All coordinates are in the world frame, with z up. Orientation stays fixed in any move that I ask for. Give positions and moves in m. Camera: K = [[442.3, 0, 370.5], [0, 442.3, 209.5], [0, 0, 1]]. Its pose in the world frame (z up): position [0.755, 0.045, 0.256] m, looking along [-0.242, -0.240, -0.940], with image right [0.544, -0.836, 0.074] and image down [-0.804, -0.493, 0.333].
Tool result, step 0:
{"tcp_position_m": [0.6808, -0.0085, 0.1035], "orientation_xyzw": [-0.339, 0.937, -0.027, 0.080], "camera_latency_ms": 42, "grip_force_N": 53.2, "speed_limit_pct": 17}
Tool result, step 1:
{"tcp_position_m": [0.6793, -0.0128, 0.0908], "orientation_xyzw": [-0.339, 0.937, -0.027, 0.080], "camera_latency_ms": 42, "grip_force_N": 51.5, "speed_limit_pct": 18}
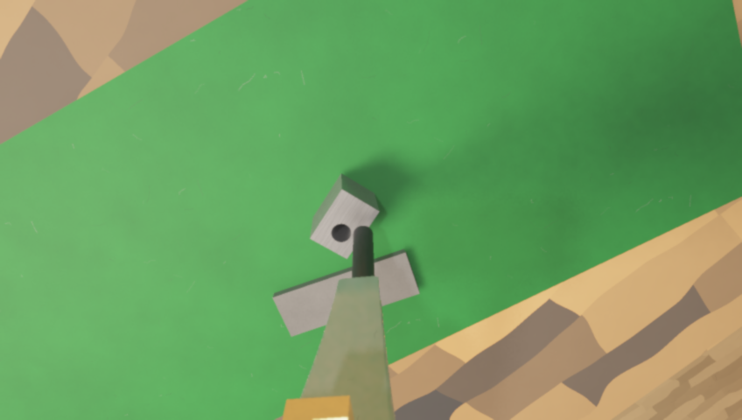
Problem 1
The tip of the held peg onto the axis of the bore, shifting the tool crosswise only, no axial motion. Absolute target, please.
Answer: [0.6699, -0.0054, 0.0908]
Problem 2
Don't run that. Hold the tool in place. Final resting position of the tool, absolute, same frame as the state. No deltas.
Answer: [0.6793, -0.0128, 0.0908]
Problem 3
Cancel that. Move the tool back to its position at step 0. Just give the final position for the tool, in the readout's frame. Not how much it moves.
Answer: [0.6808, -0.0085, 0.1035]
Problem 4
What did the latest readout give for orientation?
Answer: [-0.339, 0.937, -0.027, 0.080]
